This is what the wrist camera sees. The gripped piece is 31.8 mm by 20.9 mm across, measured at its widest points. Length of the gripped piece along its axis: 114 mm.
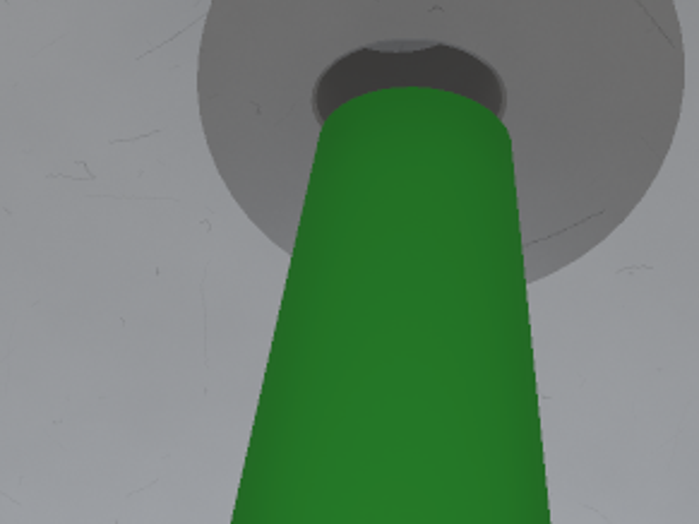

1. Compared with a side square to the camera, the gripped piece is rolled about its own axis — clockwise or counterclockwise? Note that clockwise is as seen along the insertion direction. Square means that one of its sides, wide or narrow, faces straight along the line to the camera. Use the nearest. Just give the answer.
counterclockwise

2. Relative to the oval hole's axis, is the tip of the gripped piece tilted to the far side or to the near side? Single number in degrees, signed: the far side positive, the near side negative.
-0.2

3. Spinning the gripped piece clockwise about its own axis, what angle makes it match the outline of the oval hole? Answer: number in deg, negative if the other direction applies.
0.0

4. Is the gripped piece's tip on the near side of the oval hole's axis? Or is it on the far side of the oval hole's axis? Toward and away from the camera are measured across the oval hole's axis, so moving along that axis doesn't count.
far side

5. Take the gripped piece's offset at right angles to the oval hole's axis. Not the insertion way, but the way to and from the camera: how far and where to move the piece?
2.4 mm closer to the camera

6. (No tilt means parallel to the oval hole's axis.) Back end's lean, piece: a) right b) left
b

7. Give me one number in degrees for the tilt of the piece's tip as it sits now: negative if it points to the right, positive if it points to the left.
-4.8°

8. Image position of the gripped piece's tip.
(414,145)

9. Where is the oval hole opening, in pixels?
(409,100)

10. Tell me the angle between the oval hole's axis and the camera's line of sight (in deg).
23.9

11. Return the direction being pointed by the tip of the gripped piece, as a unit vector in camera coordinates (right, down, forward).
[0.08, -0.30, 0.95]

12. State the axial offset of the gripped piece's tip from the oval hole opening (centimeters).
1.27

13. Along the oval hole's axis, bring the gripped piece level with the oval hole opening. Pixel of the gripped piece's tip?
(410,113)

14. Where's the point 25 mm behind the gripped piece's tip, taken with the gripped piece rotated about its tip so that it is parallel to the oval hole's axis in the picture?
(424,221)
